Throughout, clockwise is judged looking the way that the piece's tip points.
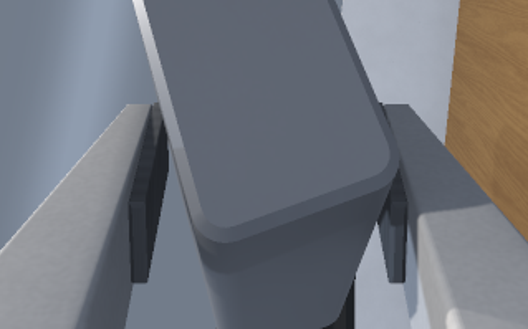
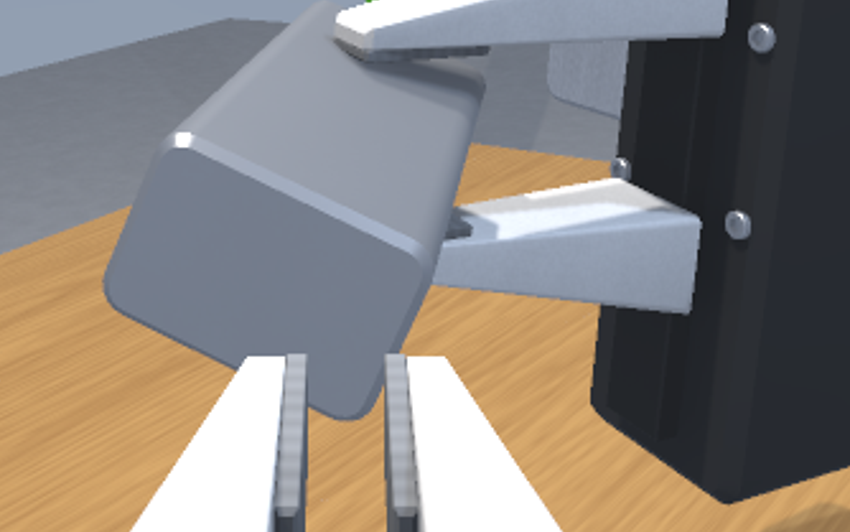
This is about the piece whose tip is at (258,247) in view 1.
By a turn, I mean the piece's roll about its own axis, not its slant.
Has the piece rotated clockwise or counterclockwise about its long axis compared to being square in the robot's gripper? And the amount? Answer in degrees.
counterclockwise, 19°
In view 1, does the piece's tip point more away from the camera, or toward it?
away
